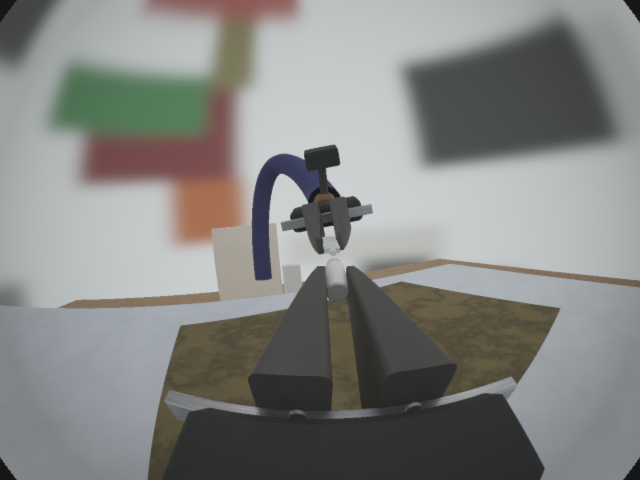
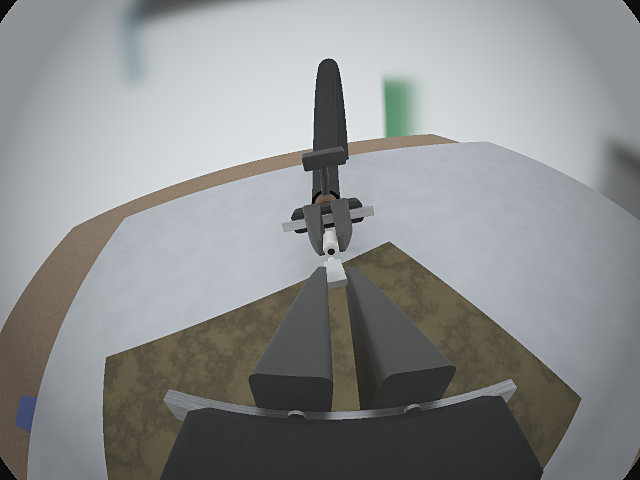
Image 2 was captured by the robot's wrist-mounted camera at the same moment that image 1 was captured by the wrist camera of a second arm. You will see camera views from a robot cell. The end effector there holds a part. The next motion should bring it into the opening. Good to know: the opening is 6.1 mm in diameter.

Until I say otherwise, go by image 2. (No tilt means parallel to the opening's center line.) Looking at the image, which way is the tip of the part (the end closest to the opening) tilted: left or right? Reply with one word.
left
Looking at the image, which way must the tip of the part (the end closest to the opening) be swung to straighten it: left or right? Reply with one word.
right
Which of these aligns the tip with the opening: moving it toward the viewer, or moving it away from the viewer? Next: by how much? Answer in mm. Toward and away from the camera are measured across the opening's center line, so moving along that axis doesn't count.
1 mm away
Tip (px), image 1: (333, 253)
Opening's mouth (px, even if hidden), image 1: (334, 264)
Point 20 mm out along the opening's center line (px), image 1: (332, 254)
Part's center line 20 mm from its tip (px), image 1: (330, 245)
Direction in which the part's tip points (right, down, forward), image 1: [0.07, 0.31, -0.95]
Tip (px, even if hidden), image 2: (331, 259)
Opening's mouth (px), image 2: (331, 251)
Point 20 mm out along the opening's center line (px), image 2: (332, 260)
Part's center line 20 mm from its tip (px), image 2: (334, 270)
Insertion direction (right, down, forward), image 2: [0.01, -0.32, 0.95]
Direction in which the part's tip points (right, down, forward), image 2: [-0.07, -0.32, 0.95]
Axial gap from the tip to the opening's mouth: 20 mm
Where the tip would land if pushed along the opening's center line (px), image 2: (330, 250)
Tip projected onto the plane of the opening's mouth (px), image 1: (334, 263)
